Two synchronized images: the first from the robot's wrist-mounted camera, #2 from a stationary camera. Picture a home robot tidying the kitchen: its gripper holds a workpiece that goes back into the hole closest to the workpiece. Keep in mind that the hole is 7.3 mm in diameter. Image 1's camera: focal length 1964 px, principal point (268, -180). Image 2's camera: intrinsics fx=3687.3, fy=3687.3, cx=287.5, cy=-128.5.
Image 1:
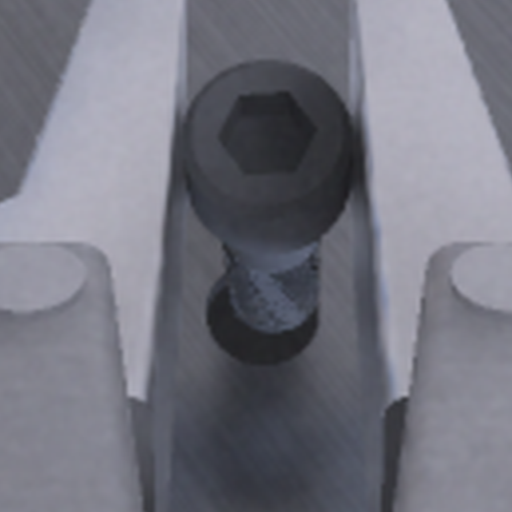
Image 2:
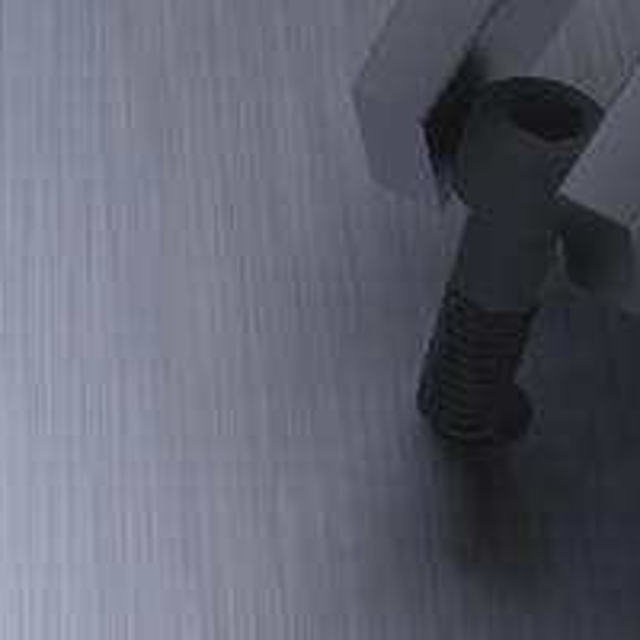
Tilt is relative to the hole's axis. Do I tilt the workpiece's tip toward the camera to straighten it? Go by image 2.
No.

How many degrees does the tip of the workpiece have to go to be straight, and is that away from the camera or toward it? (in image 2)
5°, away from the camera

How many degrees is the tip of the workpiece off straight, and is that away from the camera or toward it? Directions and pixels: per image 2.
5°, toward the camera

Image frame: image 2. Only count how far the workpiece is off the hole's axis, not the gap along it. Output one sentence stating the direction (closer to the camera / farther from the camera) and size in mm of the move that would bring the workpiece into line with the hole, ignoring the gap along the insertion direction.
Move it 1.0 mm farther from the camera.

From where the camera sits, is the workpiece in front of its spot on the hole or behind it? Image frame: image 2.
in front

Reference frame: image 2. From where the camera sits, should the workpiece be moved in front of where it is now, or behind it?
behind

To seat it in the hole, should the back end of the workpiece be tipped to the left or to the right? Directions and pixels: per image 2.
left

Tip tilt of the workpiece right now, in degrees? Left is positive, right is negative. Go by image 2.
+5°

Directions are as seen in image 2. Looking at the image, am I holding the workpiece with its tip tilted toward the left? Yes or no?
Yes

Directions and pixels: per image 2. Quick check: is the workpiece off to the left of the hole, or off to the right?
It's off to the left.

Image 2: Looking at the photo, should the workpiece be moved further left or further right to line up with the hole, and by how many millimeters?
Further right, 1.1 mm

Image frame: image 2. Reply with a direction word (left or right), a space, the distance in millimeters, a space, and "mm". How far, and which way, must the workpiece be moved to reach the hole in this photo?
right 1.1 mm
